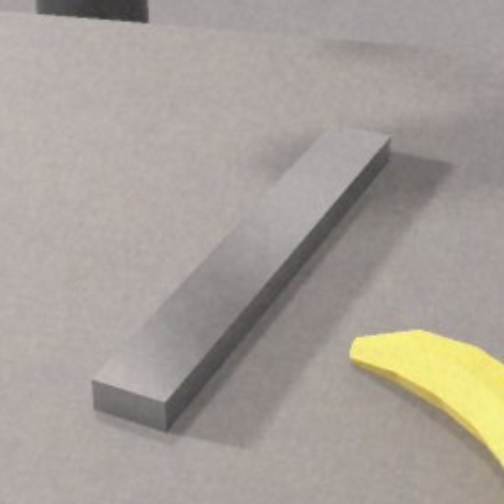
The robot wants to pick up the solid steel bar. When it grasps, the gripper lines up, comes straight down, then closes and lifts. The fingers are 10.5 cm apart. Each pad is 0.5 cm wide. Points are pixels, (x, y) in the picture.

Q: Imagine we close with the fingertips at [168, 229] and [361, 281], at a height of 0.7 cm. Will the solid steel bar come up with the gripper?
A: Yes.
